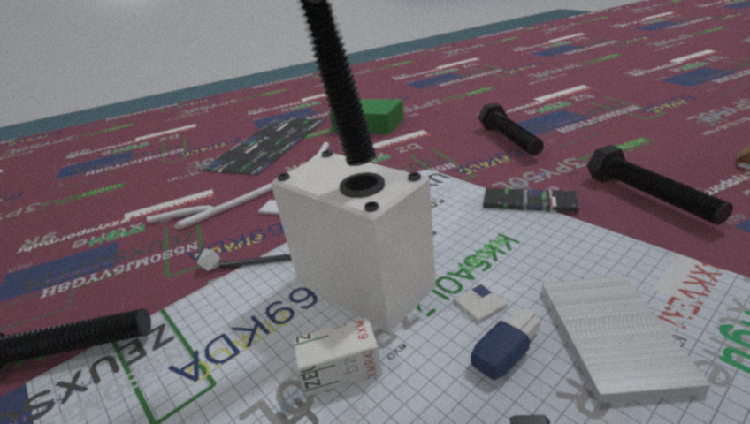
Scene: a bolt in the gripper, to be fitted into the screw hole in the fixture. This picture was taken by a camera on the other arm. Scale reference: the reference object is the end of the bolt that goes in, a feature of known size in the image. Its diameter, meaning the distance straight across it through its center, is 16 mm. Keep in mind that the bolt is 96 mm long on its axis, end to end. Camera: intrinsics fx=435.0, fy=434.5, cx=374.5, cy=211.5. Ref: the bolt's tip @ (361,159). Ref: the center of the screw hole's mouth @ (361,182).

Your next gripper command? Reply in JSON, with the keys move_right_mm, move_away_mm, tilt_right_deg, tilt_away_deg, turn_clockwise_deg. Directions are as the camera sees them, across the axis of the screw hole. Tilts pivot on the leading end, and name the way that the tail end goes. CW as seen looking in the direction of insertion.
{"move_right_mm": -1.7, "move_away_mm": -2.2, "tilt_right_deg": 8, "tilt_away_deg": -5, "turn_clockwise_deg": 0}
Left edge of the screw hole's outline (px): (345,184)
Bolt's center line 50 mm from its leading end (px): (331,58)
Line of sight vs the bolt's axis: 71°
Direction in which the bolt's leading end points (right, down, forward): [0.26, 0.86, 0.44]
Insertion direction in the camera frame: [0.12, 0.85, 0.52]
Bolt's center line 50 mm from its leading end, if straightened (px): (346,56)
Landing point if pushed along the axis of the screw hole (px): (364,179)
